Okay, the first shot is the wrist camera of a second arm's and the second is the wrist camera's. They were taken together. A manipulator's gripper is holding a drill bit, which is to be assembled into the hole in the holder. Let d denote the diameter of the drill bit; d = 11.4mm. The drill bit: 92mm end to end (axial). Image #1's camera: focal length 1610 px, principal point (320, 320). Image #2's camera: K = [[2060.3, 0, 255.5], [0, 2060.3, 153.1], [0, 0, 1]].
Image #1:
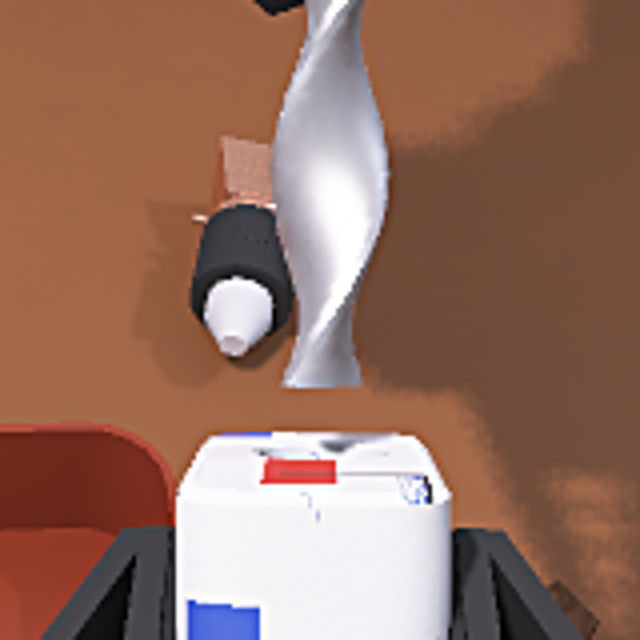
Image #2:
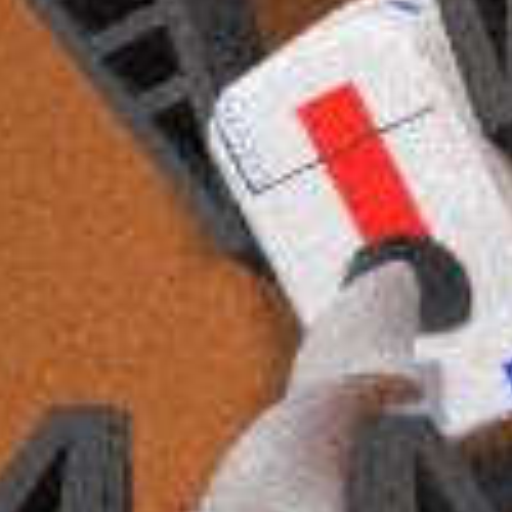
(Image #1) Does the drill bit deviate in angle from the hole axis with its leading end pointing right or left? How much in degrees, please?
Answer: left, 1.5°
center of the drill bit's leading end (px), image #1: (323, 385)
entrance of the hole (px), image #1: (322, 450)
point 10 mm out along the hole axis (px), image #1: (322, 347)
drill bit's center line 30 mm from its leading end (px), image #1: (333, 72)
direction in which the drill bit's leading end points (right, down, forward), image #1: [-0.03, 1.00, 0.01]
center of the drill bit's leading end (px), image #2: (391, 318)
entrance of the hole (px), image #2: (406, 300)
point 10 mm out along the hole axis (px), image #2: (386, 332)
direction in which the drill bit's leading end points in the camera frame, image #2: [0.26, -0.27, 0.93]
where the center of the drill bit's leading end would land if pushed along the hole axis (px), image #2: (404, 298)
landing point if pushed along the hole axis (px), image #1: (322, 450)
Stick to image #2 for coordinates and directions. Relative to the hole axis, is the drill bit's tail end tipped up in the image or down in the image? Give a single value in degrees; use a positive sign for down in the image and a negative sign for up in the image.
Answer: 2.9
